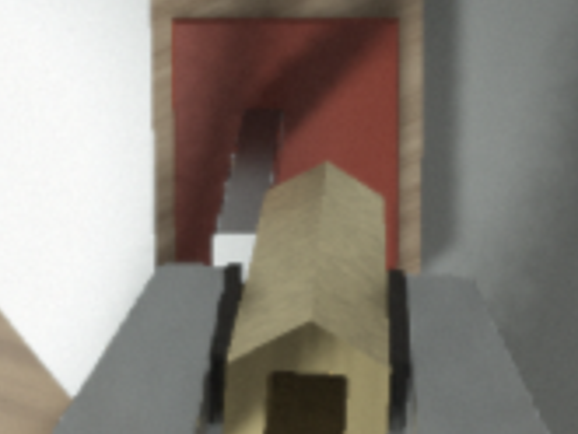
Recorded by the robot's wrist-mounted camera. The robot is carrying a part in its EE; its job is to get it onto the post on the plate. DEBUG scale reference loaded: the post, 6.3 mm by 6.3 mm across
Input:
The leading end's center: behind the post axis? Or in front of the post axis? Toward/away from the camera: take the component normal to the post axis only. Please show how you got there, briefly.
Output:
Leading end at (322, 227), post at (239, 258)
Gap along the axis ≈ 16.9 mm
Pushed straight on, it lands at (326, 166)
Its miss has a component of 101.4 px toward the viewer
Scale that way ≈ 7.5 px/mm
Offset = 101.4 / 7.5 = 13.5 mm
Answer: in front
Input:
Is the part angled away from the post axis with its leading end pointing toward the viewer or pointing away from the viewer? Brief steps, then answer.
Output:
Leading end at (322, 227)
30 mm back along its center line: (312, 341)
If it were straight, that would be at (313, 375)
The difference has a component of 32.4 px toward the viewer
At about 10.19 px/mm, that's 32.4 / 10.19 = 3.2 mm
Its back end leans asin(3.2 / 30) = 6° that way, so its leading end points away from the viewer
Answer: away
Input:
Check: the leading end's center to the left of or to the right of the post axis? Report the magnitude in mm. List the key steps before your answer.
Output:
Leading end at (322, 227), post at (239, 258)
Gap along the axis ≈ 16.9 mm
Pushed straight on, it lands at (326, 166)
Its miss has a component of 74.8 px to the right
Scale that way ≈ 7.89 px/mm
Offset = 74.8 / 7.89 = 9.5 mm
Answer: 9.5 mm right
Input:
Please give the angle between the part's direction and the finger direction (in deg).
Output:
11
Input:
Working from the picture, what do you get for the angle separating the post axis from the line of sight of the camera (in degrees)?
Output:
27
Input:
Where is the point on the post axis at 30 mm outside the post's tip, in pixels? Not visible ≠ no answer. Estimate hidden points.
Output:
(213, 394)
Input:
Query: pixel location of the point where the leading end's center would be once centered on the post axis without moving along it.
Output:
(226, 328)
